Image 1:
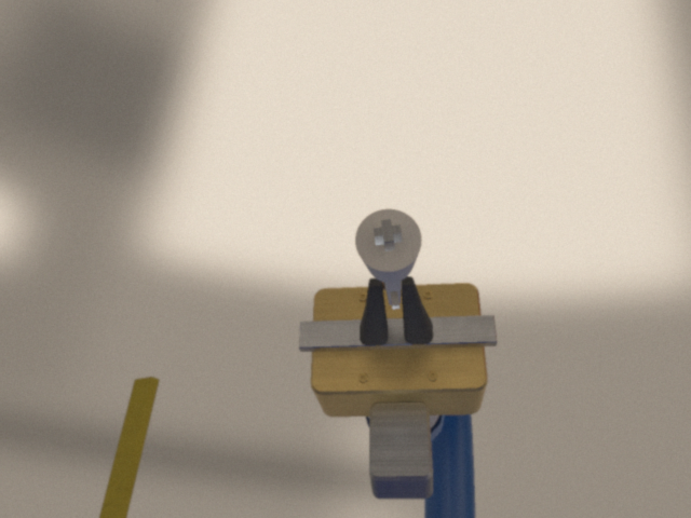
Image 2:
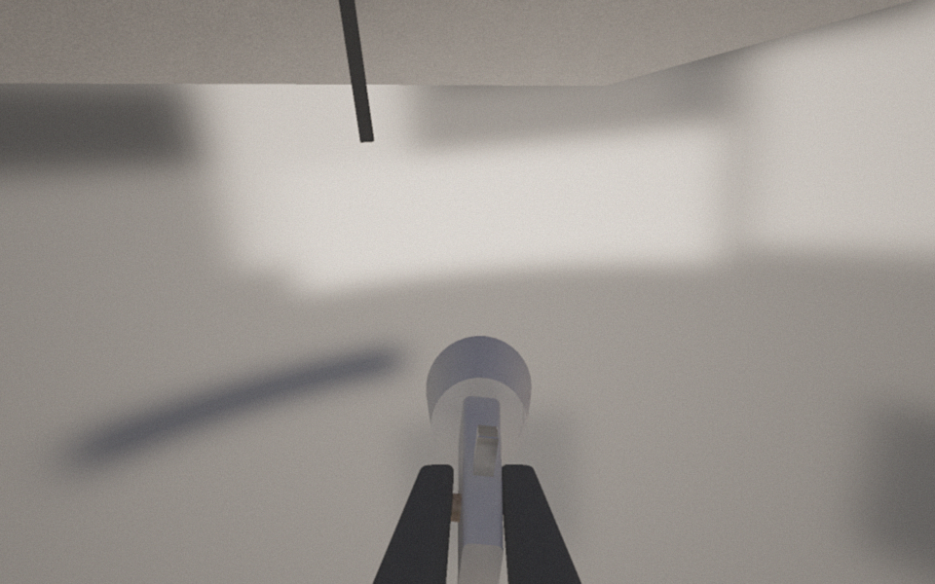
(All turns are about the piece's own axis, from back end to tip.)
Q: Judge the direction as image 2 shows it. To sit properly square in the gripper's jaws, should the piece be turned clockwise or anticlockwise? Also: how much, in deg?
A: 6.2° anticlockwise
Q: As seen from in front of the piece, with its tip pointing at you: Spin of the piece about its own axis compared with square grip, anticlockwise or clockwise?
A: Anticlockwise
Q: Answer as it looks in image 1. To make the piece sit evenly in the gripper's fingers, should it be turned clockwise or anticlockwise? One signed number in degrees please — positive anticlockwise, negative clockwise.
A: -6.2
